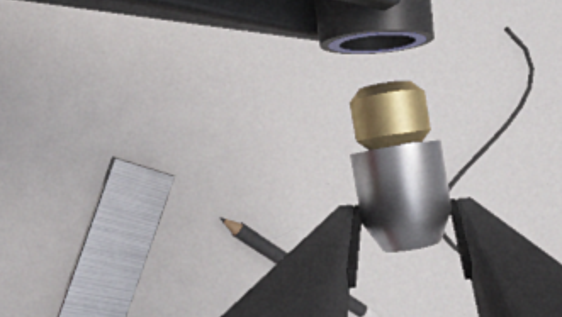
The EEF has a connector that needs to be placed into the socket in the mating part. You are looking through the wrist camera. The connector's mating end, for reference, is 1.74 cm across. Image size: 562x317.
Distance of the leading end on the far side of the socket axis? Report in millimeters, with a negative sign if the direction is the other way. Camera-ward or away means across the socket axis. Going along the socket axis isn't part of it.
-2.3

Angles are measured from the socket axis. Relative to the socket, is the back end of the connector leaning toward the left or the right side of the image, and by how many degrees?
Toward the right side, 4 degrees

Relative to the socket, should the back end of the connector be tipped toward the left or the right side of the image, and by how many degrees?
Toward the left side, 4 degrees

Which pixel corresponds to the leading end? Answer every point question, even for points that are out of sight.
(385,85)

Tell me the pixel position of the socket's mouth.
(377,43)

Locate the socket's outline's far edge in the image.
(378,50)

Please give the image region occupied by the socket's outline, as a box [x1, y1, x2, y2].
[338, 34, 416, 51]

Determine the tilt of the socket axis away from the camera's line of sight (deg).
79°

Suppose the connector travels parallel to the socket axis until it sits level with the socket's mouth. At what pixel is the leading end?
(380,40)
